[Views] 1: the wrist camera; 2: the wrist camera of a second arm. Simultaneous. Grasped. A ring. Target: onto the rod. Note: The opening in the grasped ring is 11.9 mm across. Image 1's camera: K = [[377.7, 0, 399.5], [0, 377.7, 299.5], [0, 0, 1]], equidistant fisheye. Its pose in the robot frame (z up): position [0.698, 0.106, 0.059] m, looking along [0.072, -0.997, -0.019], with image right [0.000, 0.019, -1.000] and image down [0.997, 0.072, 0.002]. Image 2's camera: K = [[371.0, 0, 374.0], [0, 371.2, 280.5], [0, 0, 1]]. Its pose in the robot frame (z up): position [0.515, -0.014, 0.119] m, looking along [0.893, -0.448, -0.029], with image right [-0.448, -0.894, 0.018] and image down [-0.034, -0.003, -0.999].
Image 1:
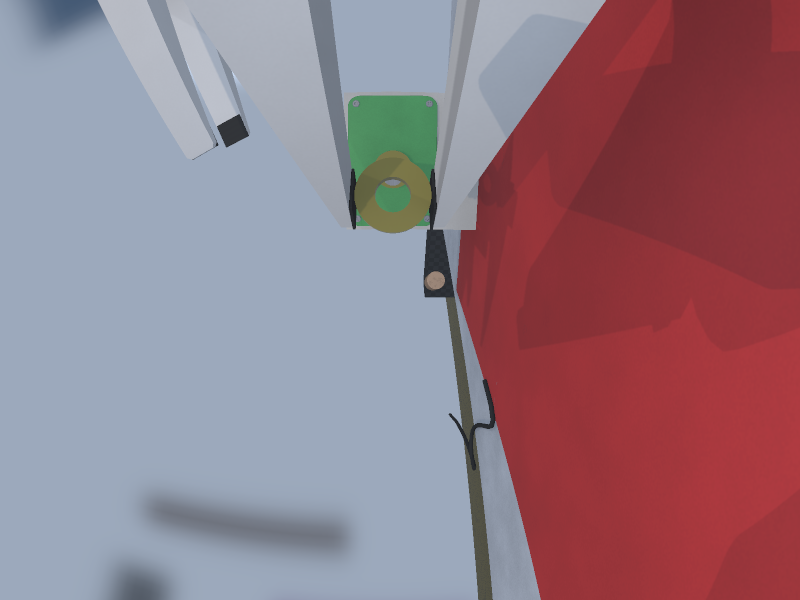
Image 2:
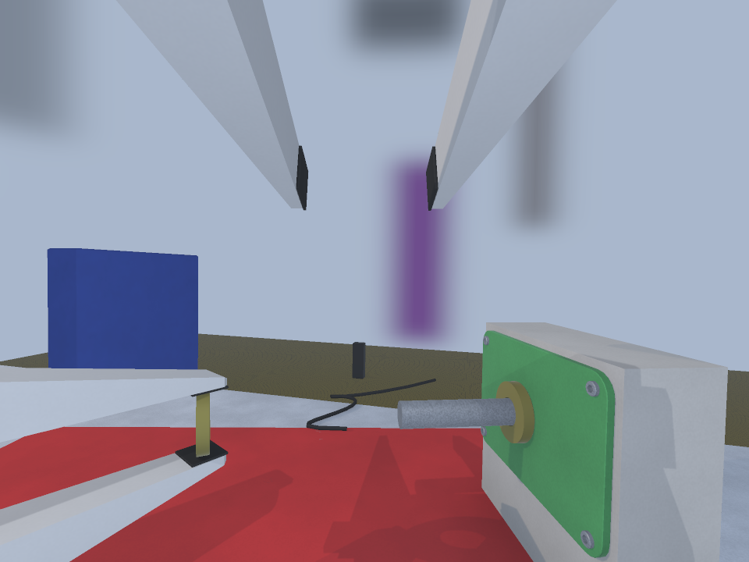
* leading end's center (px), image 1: (392,196)
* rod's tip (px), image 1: (392,175)
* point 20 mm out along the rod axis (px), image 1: (392,179)
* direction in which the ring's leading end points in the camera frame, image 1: [-0.02, -0.11, 0.99]
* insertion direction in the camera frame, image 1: [-0.02, -0.40, 0.91]
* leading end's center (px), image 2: (209,419)
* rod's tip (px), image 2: (399,414)
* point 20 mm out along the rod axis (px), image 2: (351,416)
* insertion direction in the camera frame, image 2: [0.99, 0.01, 0.12]
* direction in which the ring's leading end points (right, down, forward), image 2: [0.91, 0.00, 0.41]
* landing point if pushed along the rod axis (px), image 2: (399,414)
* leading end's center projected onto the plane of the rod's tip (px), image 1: (392,176)
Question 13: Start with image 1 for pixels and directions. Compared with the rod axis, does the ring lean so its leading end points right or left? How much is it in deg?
0 degrees
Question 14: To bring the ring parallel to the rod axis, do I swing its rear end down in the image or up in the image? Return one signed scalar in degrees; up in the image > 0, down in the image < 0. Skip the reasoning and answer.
-17
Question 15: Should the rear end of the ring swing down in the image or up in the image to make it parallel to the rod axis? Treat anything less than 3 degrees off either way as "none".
down
